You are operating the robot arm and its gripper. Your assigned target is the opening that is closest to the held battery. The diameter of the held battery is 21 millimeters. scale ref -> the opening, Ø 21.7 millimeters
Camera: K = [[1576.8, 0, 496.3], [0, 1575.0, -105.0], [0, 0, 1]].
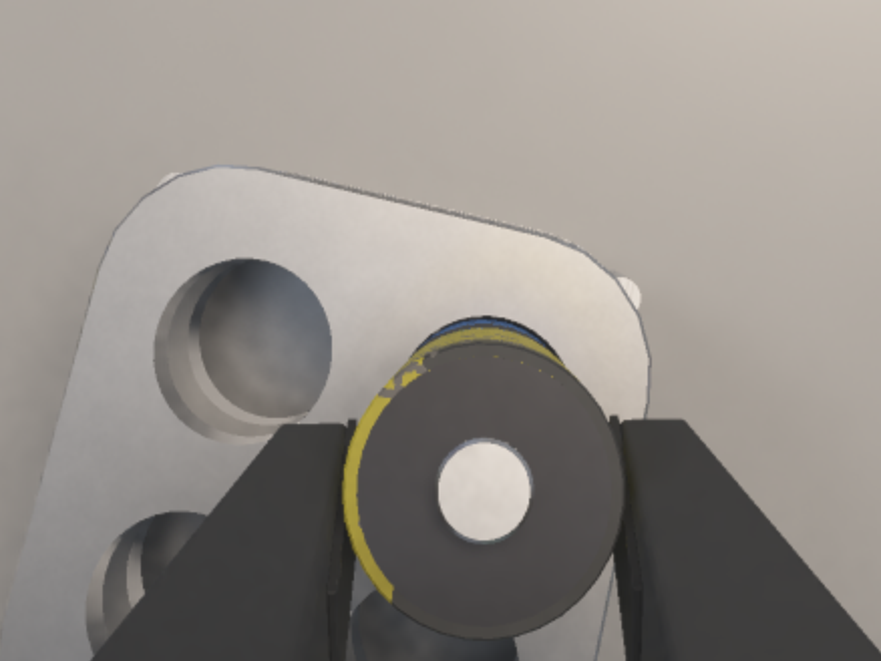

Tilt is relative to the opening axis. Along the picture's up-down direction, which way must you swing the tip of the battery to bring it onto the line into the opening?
Upward

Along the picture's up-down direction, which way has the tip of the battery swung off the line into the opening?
Downward

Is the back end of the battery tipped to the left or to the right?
right
